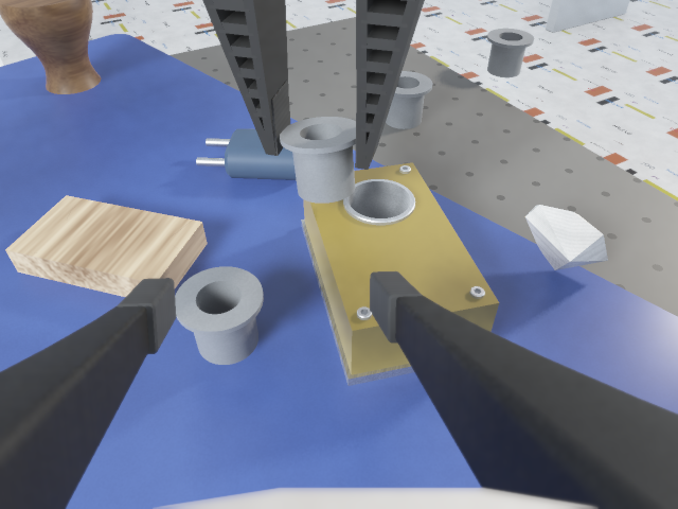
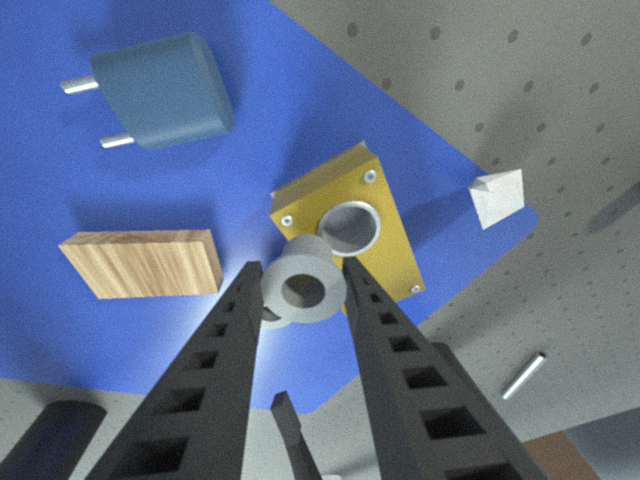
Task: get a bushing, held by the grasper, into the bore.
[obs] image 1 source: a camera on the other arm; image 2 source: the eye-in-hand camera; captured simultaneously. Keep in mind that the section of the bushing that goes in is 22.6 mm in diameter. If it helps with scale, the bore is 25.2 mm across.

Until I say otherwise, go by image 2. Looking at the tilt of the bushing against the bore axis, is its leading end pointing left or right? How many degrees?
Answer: right, 5°

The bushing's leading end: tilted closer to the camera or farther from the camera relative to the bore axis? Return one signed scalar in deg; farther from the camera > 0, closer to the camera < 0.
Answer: 8

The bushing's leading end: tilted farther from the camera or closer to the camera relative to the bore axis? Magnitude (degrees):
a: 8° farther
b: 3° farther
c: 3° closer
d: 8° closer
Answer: a

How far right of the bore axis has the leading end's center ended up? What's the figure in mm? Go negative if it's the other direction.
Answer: -21.0

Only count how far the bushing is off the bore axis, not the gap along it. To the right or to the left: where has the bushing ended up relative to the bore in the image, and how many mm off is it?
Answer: To the left, 21.0 mm

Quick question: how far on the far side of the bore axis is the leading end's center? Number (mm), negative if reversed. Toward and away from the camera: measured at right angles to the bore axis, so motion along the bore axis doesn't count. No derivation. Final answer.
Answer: 3.9

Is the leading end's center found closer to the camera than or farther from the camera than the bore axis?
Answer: farther

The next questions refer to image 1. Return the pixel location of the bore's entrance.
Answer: [379, 199]

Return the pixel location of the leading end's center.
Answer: [326, 189]

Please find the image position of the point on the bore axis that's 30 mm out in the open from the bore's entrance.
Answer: [383, 132]

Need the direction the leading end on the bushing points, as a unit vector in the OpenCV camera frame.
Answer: [0.07, 0.82, 0.57]

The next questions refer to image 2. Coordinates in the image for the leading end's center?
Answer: [307, 256]

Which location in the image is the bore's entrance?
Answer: [349, 231]

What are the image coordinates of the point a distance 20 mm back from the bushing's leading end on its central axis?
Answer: [304, 285]

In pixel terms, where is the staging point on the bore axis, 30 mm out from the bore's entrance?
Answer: [367, 276]

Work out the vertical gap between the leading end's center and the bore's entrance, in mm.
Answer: 7.0 mm

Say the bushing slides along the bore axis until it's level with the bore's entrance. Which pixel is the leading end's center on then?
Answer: [307, 247]

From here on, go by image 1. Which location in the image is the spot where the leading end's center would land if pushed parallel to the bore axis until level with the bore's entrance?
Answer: [326, 203]

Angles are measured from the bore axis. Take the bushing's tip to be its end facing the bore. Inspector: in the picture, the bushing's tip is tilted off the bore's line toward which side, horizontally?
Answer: Right

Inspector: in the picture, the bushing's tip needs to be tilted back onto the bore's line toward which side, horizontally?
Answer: Left

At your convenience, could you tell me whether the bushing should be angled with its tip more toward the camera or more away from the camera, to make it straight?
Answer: Away

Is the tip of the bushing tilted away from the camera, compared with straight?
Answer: No

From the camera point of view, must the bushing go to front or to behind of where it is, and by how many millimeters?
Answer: To behind, 3.3 mm

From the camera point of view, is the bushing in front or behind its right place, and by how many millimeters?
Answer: In front, 3.3 mm
